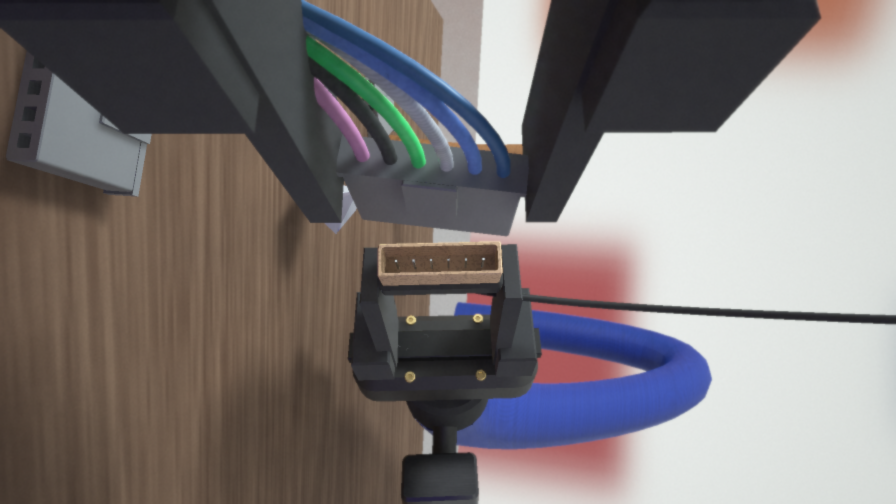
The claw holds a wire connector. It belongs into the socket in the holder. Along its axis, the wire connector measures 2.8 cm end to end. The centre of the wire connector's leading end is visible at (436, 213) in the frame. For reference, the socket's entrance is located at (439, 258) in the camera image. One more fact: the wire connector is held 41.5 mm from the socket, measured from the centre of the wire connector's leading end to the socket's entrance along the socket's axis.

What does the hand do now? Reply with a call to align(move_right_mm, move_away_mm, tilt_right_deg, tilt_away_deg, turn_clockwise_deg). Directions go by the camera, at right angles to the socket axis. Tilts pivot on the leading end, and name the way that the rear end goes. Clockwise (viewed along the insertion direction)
align(-0.3, 0.0, 0, 0, -8)

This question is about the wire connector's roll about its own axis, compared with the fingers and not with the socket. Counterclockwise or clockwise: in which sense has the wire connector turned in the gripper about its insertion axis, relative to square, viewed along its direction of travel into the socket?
Clockwise

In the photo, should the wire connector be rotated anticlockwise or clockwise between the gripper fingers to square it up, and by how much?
It should be rotated 7° anticlockwise between the fingers.

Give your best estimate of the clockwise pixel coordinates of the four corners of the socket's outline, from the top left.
(381, 247), (497, 244), (498, 270), (380, 273)

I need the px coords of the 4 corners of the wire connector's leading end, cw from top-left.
(366, 190), (511, 206), (509, 237), (360, 219)

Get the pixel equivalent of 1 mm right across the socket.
3.0

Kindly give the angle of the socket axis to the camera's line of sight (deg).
17 degrees

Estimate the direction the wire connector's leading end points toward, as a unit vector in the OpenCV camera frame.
[0.00, 0.29, 0.96]

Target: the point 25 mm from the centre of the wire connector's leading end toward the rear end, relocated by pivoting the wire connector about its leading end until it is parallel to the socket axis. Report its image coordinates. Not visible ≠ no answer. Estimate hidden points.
(433, 170)

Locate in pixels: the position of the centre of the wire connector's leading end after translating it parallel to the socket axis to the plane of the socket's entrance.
(440, 258)
